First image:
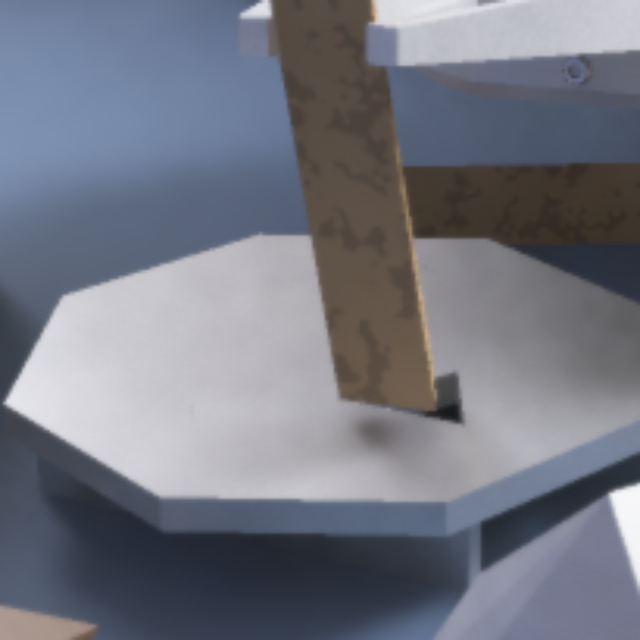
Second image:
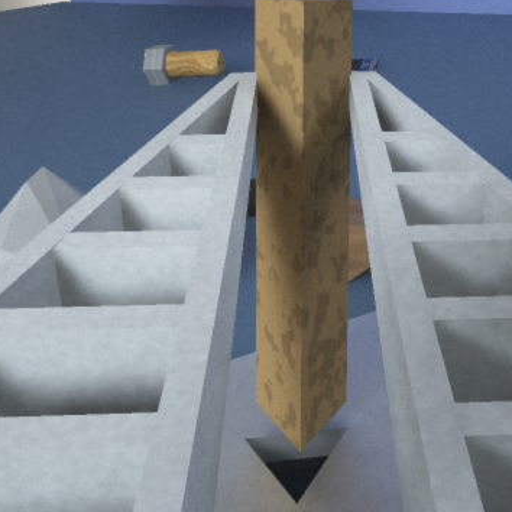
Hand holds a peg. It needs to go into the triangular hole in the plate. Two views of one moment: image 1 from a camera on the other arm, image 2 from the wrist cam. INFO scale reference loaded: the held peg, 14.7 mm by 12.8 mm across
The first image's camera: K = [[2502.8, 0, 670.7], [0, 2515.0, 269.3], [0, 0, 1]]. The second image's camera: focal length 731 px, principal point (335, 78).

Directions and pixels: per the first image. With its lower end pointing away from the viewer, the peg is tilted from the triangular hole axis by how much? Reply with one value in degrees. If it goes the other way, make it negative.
2

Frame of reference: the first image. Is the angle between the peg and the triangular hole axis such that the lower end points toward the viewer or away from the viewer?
away

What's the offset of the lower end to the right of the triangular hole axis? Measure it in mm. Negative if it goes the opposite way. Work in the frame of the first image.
-3.0

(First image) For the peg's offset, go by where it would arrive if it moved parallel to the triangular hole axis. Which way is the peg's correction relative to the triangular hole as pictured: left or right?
Right

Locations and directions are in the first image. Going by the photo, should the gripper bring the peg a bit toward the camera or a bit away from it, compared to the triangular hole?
A bit away from the camera, 3.5 mm.

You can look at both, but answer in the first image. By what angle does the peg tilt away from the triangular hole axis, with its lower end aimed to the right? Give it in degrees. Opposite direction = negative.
7

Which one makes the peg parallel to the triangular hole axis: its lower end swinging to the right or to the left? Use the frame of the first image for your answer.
left

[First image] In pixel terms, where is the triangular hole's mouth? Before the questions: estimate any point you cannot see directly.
(425, 398)

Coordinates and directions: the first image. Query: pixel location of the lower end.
(402, 390)

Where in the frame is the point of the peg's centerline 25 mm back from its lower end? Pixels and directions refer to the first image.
(374, 219)

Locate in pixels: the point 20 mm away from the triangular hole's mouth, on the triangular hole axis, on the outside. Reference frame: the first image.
(423, 262)

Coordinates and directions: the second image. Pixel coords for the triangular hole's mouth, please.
(296, 454)

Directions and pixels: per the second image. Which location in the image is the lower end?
(301, 417)

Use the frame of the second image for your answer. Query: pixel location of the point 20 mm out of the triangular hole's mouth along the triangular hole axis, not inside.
(283, 338)

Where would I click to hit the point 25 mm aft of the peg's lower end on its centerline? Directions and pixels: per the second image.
(302, 266)

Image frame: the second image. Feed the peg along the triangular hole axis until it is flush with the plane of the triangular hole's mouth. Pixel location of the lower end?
(302, 433)

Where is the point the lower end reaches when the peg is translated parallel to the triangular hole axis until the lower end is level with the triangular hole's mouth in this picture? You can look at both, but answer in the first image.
(403, 410)
